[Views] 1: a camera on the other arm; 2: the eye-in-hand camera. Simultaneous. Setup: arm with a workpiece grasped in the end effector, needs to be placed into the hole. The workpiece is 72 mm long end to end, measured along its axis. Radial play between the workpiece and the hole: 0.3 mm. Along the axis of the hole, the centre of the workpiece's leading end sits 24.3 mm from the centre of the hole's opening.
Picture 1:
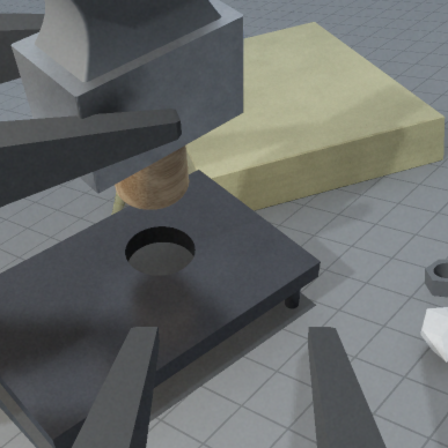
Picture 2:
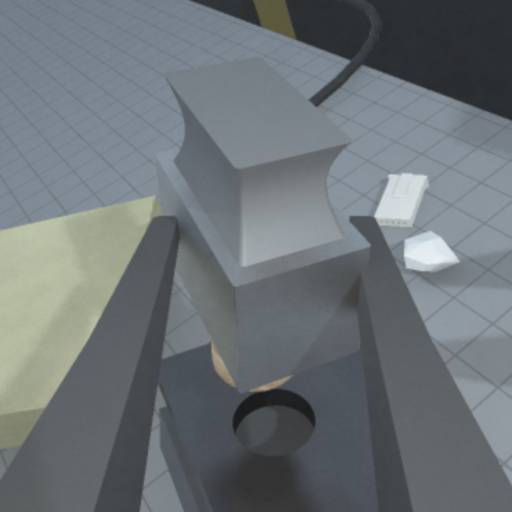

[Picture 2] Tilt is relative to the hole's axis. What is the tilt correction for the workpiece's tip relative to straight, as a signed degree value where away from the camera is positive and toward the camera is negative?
-2.6°

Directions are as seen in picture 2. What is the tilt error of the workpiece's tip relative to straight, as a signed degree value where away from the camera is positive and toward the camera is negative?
+2.6°

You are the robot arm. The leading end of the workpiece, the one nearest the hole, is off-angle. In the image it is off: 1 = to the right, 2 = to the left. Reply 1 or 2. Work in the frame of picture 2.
2

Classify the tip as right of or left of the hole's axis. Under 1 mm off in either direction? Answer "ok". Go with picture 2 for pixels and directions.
Left

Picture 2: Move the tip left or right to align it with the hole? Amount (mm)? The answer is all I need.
Right, 3.5 mm
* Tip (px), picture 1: [152, 185]
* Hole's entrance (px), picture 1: [160, 250]
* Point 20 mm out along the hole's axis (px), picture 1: [155, 203]
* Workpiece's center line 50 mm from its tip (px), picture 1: [130, 32]
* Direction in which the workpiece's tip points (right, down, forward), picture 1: [0.00, 0.59, 0.81]
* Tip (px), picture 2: [256, 358]
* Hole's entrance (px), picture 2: [273, 420]
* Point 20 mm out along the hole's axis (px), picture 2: [270, 369]
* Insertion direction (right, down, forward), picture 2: [0.04, 0.83, 0.56]
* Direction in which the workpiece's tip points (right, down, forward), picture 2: [0.00, 0.80, 0.59]
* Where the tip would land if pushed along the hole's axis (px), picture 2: [261, 420]
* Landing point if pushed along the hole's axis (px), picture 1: [158, 243]
